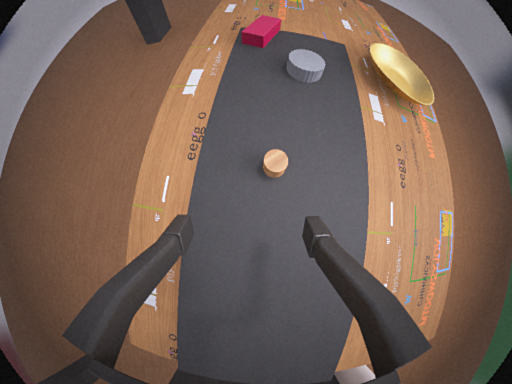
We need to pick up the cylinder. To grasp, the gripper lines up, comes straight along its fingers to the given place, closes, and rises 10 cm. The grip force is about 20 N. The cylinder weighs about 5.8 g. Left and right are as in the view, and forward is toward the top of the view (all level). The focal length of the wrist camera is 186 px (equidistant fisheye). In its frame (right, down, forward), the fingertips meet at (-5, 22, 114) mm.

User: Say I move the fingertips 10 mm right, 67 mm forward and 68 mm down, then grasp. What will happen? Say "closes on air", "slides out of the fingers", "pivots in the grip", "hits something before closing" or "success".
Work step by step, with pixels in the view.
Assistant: Open fingertips: (226, 162) and (293, 163)
Their height above the table: 12 mm
Way in: clear.
The fingers overlap it by 14 mm from their tips.
Width at the pads: 24 mm
Once gripped, the pads press on it head-on.
Weight: about 5.8 g
Center of mass: (275, 163)
The pads can hold that.
Answer: success

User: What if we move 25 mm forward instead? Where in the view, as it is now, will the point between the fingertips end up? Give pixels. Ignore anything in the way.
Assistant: (247, 188)

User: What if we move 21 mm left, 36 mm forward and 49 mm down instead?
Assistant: (227, 187)
